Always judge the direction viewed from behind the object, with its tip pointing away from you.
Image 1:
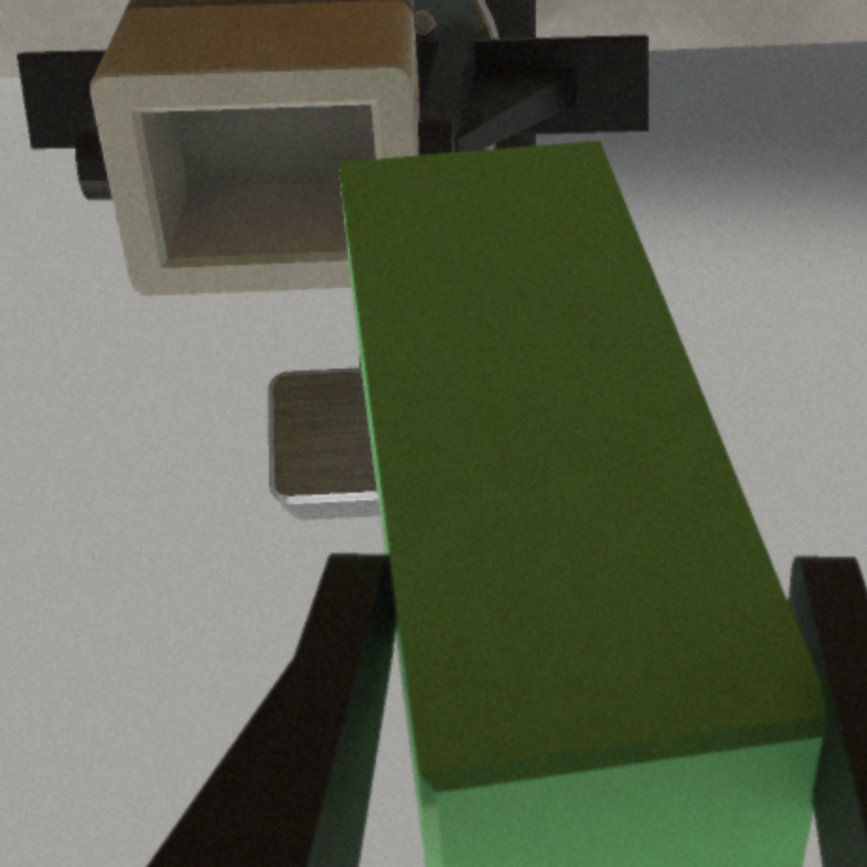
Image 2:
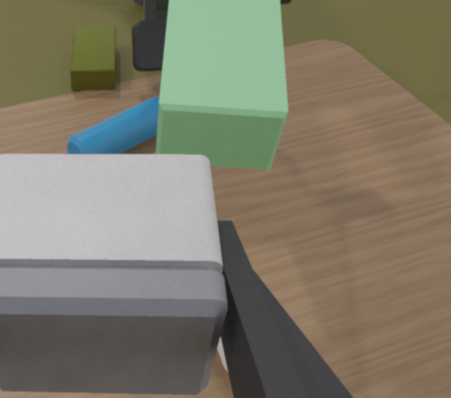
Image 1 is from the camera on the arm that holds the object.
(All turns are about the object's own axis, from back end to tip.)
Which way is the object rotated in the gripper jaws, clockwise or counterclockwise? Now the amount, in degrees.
Clockwise, 1°
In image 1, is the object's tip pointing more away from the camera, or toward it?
Away
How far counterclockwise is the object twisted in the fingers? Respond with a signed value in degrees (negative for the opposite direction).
-1
